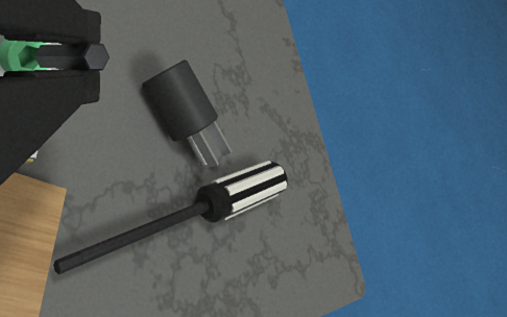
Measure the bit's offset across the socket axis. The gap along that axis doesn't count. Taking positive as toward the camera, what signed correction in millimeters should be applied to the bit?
+1 mm
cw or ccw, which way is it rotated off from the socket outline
ccw
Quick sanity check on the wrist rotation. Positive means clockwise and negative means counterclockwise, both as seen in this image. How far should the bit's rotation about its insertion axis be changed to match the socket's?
13°
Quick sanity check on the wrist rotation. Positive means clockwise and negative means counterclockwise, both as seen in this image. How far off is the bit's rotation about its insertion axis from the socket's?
-13°
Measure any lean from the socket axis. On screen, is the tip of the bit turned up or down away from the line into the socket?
down
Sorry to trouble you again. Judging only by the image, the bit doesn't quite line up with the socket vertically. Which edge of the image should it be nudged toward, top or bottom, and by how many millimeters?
Bottom, 1 mm
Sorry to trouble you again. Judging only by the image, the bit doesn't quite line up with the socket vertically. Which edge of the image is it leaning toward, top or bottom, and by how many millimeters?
Top, 1 mm
